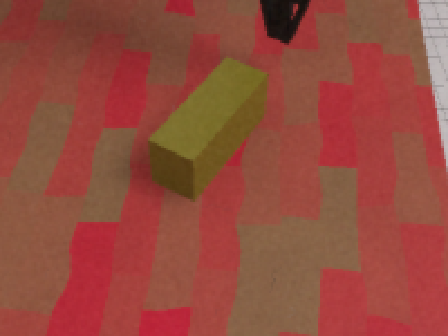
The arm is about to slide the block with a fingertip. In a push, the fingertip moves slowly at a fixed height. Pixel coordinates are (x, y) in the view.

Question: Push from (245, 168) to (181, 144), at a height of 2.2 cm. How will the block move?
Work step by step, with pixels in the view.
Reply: In the view, it goes mostly left.
The center of mass is at (210, 127). Projected to the push's height, it's at (210, 113).
The push's line passes below the center of mass.
Pushing left, below the center of mass, turns it clockwise.
Answer: It slides, and turns clockwise by about 30° (seen from above).
